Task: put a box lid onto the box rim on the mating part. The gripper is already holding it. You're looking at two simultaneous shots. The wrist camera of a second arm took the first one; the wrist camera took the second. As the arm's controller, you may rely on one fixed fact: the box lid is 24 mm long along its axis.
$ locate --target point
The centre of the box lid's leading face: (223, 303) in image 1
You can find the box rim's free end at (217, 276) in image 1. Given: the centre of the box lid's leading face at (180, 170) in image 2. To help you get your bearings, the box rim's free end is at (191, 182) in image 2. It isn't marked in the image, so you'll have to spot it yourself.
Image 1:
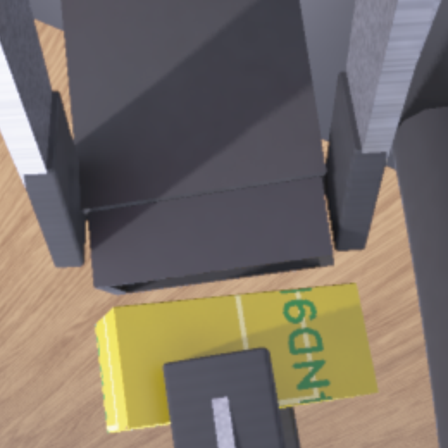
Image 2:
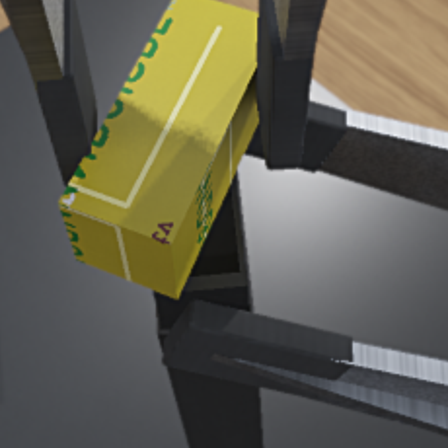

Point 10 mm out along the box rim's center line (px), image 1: (222, 321)
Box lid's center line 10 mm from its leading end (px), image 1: (230, 348)
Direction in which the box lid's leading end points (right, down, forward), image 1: [-0.14, -0.96, 0.26]
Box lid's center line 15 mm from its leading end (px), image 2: (177, 131)
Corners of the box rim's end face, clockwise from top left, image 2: (143, 94), (224, 85), (247, 285), (153, 294)
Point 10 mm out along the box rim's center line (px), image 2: (187, 156)
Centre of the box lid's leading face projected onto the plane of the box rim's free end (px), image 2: (182, 185)
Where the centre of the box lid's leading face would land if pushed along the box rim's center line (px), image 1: (220, 277)

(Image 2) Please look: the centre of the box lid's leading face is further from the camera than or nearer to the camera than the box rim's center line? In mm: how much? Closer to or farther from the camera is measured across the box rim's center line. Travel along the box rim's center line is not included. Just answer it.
0 mm

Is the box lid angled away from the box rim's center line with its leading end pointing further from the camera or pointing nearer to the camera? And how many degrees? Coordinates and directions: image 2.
2 degrees further

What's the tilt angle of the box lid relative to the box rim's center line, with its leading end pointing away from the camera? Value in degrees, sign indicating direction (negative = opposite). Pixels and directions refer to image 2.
2

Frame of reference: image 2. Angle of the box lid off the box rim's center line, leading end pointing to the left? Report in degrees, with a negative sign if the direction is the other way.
2

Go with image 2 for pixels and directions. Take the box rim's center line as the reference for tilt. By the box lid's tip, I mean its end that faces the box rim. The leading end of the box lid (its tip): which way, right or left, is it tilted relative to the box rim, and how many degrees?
Left, 2°

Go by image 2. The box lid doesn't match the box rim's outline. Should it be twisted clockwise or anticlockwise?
anticlockwise

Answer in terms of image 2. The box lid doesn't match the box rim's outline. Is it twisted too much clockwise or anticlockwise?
clockwise

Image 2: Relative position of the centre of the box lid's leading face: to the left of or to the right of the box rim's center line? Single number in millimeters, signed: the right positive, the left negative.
-2

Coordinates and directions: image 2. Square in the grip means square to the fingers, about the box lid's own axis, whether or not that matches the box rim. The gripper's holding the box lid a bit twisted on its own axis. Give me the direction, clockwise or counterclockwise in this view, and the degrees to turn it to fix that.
Counterclockwise, 27°

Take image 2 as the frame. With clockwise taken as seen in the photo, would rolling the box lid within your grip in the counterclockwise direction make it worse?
No
